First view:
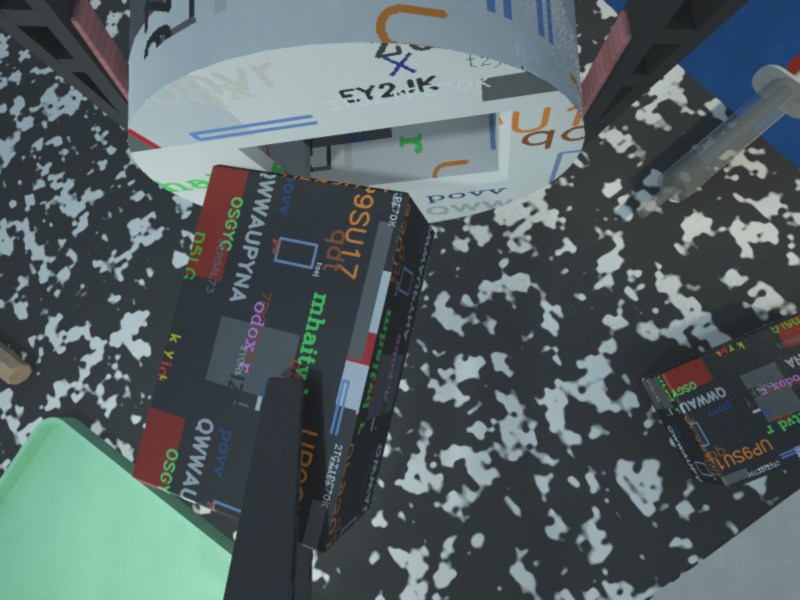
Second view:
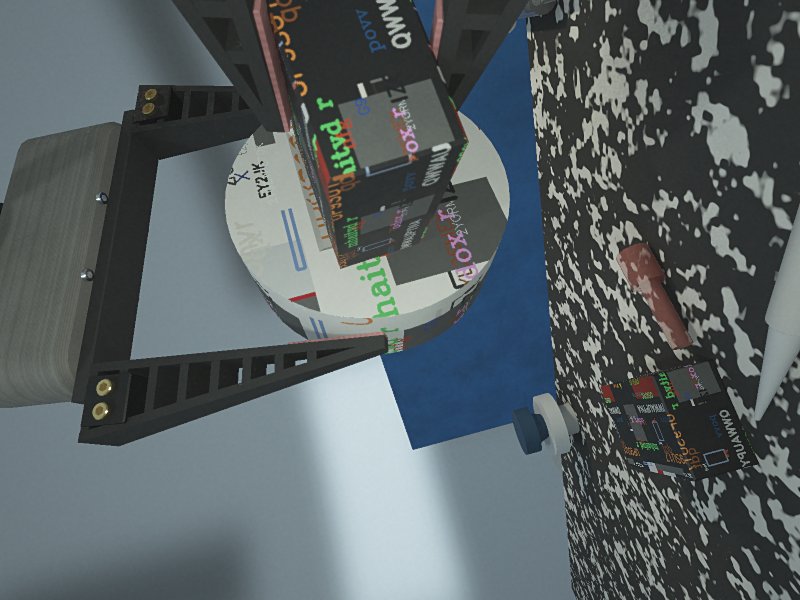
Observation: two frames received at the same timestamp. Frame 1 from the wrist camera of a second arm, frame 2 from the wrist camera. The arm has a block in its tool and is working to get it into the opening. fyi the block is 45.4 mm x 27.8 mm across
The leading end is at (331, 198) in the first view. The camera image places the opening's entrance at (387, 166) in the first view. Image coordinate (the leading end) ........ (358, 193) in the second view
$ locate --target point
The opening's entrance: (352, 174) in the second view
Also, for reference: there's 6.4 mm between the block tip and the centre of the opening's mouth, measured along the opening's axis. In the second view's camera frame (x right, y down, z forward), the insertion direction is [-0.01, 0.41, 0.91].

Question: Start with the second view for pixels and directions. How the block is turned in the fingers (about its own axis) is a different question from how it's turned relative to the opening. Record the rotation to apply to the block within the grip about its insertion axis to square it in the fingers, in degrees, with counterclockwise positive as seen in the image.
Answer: -21°
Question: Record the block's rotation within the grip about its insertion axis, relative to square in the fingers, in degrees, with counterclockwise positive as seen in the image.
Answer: +21°
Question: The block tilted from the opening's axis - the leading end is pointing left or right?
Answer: Left
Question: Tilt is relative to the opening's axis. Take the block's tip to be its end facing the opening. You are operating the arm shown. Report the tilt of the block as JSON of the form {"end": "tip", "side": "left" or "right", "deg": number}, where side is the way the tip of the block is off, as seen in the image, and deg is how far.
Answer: {"end": "tip", "side": "left", "deg": 2}
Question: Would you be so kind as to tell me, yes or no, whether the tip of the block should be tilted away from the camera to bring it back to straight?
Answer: No
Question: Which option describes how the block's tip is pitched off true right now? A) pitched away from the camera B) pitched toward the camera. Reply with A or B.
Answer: A
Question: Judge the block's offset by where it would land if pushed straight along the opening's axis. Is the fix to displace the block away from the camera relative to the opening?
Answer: Yes
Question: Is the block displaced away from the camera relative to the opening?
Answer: No
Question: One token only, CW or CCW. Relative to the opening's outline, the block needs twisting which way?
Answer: CW
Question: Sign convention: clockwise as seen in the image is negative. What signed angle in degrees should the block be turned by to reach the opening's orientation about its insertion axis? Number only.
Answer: -3
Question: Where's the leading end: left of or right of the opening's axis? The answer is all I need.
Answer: Right
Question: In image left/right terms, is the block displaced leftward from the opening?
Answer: No
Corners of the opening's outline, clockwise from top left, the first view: (251, 151), (500, 117), (499, 178), (311, 199)
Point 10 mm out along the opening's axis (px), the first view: (389, 208)
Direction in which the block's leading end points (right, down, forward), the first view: [0.23, -0.97, 0.05]
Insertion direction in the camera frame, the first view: [-0.04, -0.99, 0.10]
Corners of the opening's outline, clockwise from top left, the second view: (291, 132), (376, 113), (418, 220), (323, 245)
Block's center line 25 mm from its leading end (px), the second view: (358, 160)
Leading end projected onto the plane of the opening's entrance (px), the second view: (359, 205)
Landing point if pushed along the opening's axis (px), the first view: (331, 171)
